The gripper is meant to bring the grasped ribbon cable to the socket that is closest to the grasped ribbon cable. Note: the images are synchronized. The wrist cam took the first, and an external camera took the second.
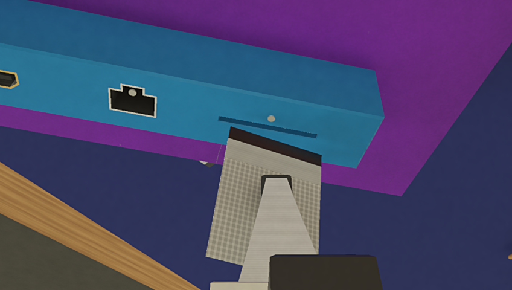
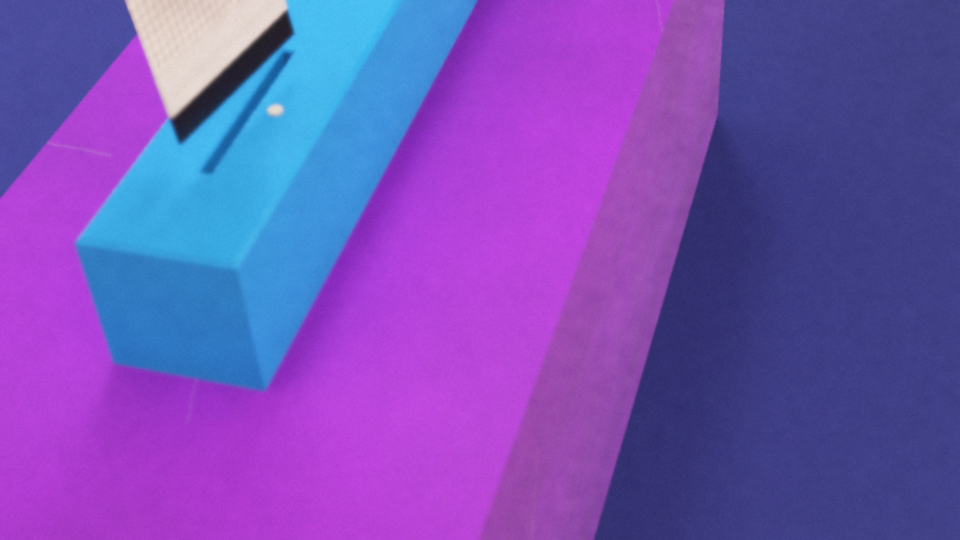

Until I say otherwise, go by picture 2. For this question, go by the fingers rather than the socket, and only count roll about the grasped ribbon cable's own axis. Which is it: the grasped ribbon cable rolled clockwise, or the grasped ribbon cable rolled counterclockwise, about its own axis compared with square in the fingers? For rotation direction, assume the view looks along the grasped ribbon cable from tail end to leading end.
clockwise

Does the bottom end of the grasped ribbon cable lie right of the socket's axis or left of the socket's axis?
left

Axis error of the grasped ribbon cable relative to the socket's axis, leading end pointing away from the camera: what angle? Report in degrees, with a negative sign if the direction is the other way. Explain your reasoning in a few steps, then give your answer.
Leading end at x=239, y=86
10 mm back along its center line: x=217, y=19
If it were straight, that would be at x=226, y=21
The difference has a component of 3.9 px away from the camera
At about 4.14 px/mm, that's 3.9 / 4.14 = 0.9 mm
Its tail end leans asin(0.9 / 10) = 5° that way, so its leading end points towards the camera
=> -5

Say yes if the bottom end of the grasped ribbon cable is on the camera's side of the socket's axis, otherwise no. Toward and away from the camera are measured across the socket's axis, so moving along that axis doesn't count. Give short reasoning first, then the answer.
Picture 2: leading end at x=239, y=86, socket at x=248, y=108
Picture 1: leading end at x=276, y=141, socket at x=268, y=128
Let g be the gap along the axis, d the offset away from picture 2's camera, and s the offset to the right in picture 2
s ≈ -0.6 mm
In picture 2 it looks 3.0 mm out along the axis: 0.82 g + 0.57 d = 3.0
In picture 1 it looks 2.6 mm across the axis (right is positive): -0.94 d - 0.34 s = 2.6
Solving: g = 5.4 mm, d = -2.5 mm
=> yes

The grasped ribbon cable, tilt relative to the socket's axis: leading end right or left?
right

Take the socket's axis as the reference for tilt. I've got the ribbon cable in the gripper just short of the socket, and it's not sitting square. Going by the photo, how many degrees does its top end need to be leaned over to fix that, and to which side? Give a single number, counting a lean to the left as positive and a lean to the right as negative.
-6°

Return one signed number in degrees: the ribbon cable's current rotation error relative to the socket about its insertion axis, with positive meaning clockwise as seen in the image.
10

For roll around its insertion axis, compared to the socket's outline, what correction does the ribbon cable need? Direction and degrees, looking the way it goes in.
Counterclockwise 10°

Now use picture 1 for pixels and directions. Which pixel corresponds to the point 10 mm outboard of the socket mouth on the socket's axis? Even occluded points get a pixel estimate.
x=266, y=153

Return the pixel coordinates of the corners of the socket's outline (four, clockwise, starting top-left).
x=219, y=116, x=317, y=135, x=315, y=139, x=218, y=121

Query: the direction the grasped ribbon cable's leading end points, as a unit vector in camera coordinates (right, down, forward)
[0.11, -0.80, 0.59]

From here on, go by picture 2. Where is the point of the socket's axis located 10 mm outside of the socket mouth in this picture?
x=236, y=46

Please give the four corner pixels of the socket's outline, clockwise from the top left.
x=282, y=50, x=293, y=51, x=211, y=172, x=198, y=170

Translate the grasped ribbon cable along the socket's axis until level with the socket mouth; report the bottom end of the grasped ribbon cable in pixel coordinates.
x=246, y=119

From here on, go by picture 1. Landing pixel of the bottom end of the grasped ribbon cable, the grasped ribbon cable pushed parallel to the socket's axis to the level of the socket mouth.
x=277, y=127

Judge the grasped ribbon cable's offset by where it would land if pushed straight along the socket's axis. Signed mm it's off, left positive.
-2.6 mm
